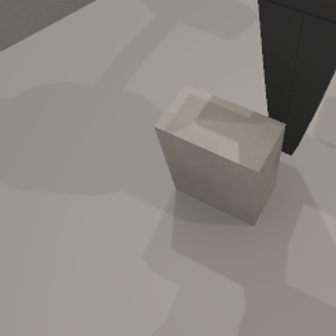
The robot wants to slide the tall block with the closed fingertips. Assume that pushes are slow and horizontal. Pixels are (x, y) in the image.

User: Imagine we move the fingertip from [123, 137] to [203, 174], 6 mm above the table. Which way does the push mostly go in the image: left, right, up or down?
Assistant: right

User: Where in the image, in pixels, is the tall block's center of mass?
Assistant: [223, 161]

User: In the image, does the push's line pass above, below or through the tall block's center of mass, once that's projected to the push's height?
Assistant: Through it

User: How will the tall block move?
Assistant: It slides along with almost no turn.
